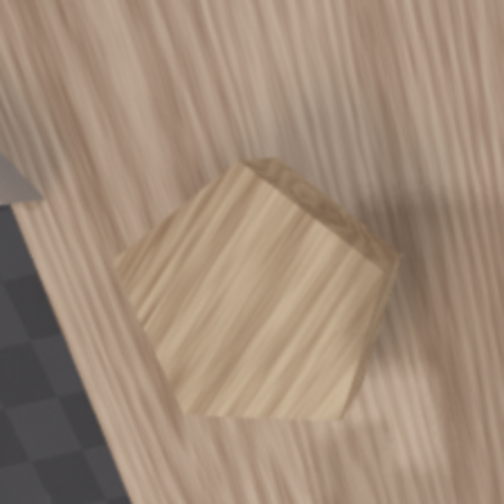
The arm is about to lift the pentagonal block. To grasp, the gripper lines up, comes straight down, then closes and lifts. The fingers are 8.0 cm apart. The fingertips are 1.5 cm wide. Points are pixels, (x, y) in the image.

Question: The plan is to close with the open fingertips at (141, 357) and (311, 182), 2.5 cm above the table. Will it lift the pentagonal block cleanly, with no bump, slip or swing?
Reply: Yes
